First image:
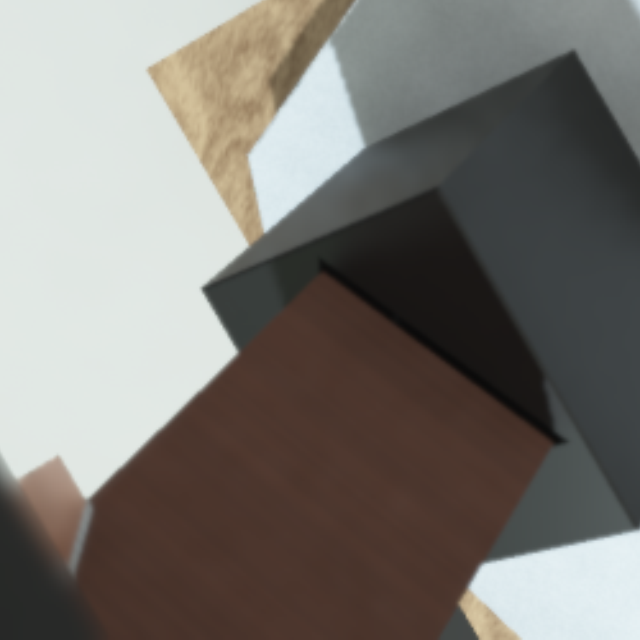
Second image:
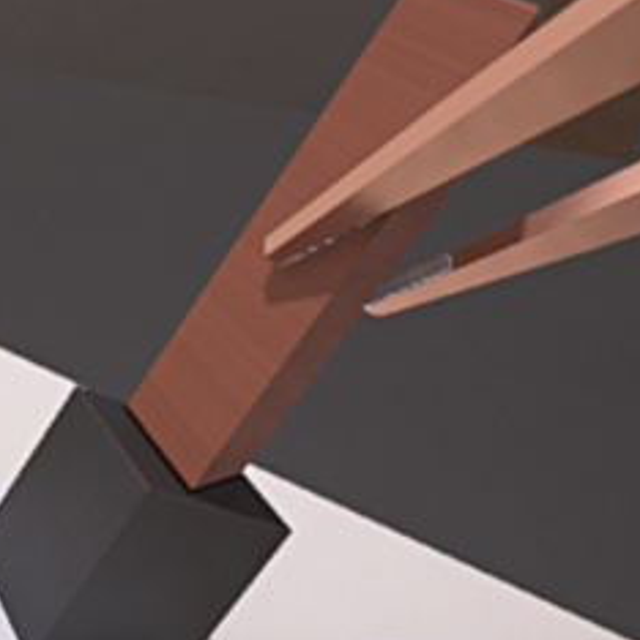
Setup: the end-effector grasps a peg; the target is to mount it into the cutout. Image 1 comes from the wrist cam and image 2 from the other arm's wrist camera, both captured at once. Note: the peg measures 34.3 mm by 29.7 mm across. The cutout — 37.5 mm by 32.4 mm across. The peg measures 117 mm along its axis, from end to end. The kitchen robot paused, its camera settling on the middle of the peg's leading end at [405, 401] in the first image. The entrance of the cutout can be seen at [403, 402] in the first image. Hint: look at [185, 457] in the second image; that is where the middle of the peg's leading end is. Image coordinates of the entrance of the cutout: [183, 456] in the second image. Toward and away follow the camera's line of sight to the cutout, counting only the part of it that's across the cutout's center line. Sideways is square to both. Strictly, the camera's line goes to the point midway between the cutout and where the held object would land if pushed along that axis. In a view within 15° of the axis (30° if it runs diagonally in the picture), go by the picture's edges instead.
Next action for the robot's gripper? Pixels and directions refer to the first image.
It's lined up and straight, so slide it straight in.
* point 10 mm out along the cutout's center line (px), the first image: [369, 445]
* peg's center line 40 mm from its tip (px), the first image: [246, 603]
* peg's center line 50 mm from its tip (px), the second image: [307, 285]
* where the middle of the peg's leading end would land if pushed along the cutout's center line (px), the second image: [184, 458]
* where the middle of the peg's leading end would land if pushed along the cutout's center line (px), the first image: [405, 400]
